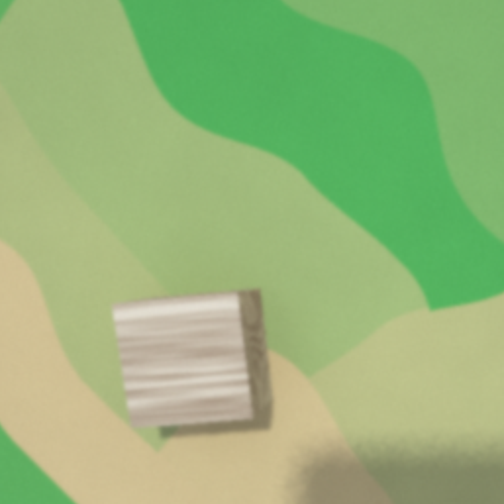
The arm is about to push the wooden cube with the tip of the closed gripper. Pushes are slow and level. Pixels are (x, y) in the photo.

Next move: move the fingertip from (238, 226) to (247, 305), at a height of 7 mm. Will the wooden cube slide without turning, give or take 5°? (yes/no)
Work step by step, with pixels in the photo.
In the photo, it goes mostly down.
The center of mass is at (199, 354). Projected to the push's height, it's at (207, 350).
The push's line passes right of the center of mass.
Pushing down, right of the center of mass, turns it clockwise.
Answer: no
